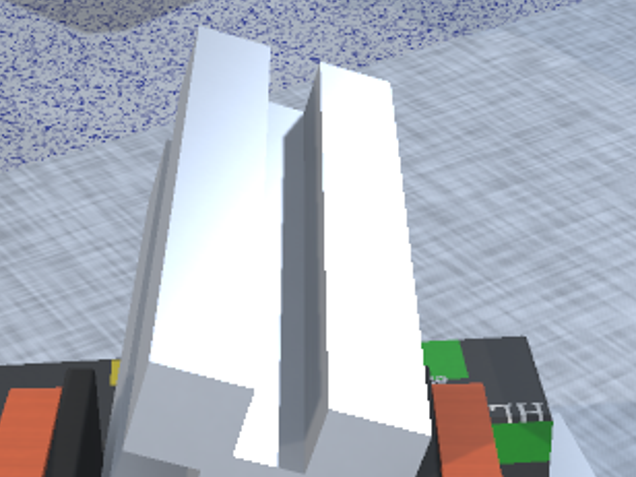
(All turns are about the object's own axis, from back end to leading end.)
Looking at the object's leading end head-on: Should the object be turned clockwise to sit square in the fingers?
yes
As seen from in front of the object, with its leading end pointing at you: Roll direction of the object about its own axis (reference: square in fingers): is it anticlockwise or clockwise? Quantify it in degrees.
18 degrees anticlockwise
